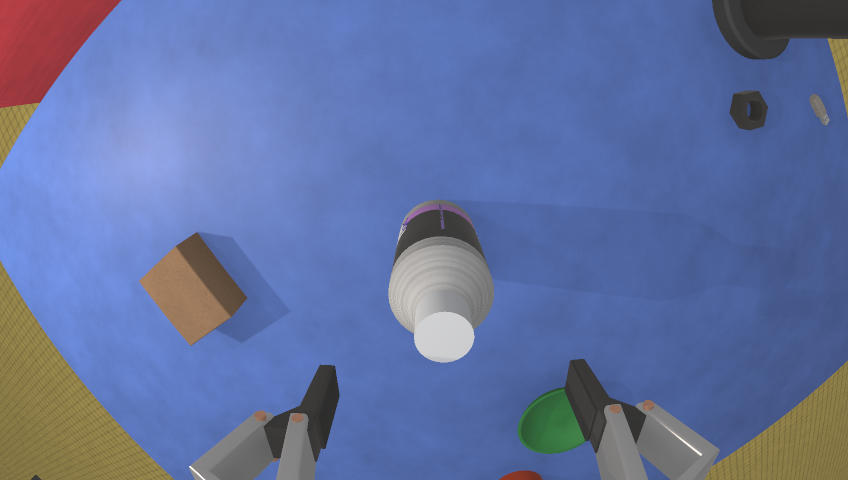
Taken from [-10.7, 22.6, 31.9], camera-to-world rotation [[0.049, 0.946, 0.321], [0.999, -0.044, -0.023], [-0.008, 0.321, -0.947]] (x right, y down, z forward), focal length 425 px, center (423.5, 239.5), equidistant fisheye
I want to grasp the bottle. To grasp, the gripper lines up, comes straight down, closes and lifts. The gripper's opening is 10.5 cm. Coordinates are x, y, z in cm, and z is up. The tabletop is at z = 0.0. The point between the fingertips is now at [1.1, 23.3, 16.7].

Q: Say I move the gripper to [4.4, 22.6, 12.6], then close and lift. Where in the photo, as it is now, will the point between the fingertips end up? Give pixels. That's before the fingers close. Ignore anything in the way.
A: [438, 383]

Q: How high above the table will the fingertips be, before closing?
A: 12.6 cm

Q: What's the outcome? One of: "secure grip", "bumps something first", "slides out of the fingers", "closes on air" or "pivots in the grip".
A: closes on air

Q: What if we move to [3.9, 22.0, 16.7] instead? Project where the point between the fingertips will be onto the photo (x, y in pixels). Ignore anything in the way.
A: [429, 426]

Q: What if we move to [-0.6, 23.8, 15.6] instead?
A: [464, 335]

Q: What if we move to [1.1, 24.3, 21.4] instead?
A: [488, 457]

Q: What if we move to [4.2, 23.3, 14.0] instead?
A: [451, 395]

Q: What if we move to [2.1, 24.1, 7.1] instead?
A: [458, 302]

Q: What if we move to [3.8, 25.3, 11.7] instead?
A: [484, 363]

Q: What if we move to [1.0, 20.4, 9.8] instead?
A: [398, 310]

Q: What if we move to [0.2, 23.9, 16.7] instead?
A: [466, 364]
